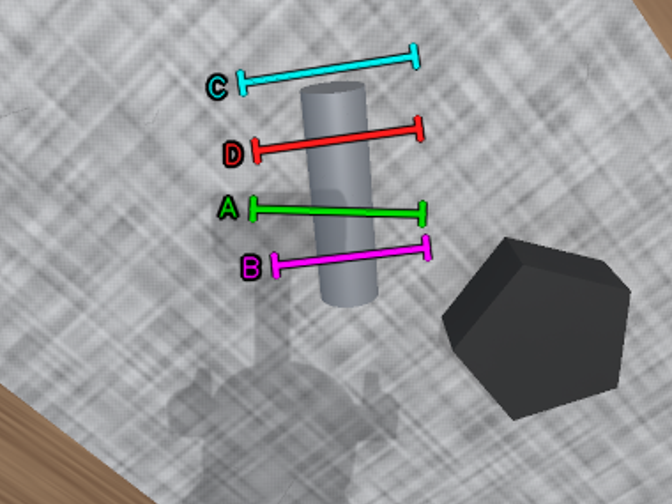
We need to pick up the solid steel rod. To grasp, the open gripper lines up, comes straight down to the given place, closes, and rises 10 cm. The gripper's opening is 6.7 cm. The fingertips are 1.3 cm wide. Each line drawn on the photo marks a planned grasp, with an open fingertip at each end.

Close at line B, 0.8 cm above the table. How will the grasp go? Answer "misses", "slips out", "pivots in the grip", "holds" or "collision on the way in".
holds
